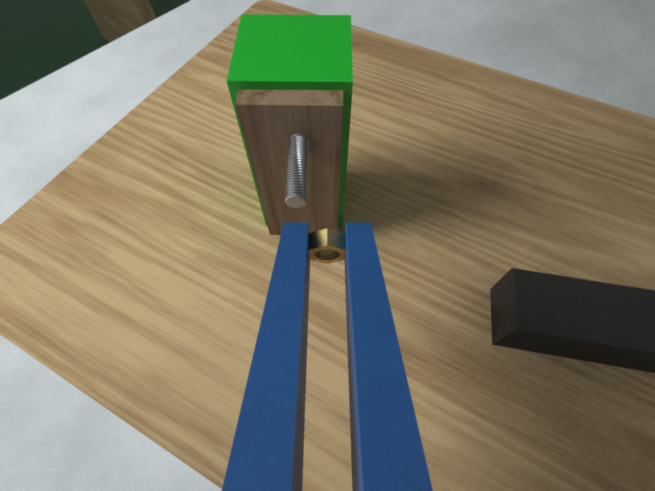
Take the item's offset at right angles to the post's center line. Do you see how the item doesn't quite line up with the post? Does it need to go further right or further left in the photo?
It needs to go further left.
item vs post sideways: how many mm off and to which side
9 mm, right
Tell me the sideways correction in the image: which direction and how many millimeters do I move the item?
Left, 9 mm
